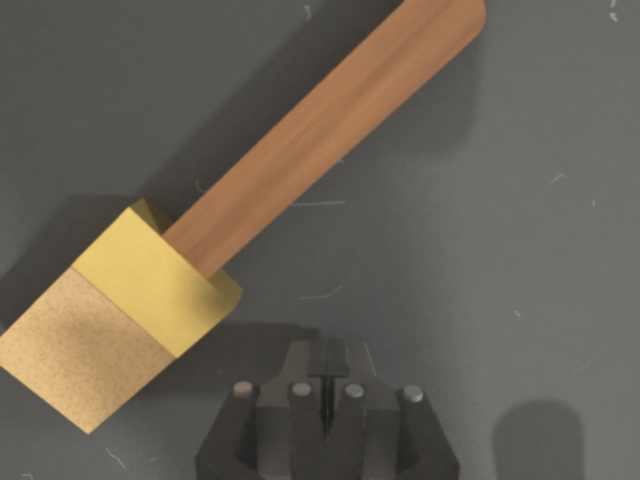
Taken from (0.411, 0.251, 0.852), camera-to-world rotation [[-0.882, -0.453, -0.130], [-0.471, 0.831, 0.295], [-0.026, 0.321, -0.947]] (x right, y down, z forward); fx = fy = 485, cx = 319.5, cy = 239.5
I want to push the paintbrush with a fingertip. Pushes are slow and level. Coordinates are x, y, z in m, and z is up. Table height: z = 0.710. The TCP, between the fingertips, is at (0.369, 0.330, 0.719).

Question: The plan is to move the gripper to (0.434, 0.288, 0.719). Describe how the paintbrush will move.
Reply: It slides, and turns counterclockwise by about 20° (seen from above).

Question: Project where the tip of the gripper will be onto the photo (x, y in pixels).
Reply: (194, 160)

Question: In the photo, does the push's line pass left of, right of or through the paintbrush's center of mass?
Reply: Right of it

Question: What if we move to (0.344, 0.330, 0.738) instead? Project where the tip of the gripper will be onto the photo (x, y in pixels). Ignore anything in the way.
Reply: (404, 446)

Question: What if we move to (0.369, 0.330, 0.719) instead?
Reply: (330, 372)

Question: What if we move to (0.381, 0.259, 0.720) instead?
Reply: (415, 159)
